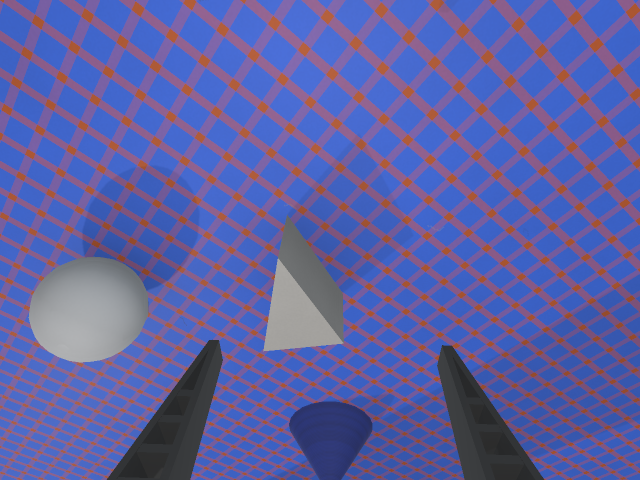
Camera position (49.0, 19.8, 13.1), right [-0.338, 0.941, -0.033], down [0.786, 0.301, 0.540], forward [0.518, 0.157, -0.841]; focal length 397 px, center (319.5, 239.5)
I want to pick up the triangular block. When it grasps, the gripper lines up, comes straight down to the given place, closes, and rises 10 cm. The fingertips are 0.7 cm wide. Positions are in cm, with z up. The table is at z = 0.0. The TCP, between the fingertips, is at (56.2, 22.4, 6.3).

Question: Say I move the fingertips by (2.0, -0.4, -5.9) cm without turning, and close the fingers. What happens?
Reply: It's held firmly, and lifts cleanly.

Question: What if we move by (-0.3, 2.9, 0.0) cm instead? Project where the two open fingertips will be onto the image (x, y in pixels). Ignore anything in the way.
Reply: (332, 371) and (546, 377)

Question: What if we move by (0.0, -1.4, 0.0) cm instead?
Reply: (164, 335) and (387, 340)

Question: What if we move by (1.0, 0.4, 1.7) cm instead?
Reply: (210, 441) and (448, 449)

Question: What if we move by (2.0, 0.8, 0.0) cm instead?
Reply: (233, 404) and (428, 410)

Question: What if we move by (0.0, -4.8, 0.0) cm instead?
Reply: (14, 296) and (247, 300)

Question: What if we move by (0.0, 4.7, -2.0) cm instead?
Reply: (386, 340) and (563, 344)

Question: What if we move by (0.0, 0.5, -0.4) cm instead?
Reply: (244, 342) and (453, 347)

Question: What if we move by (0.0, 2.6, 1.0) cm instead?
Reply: (318, 411) and (549, 418)
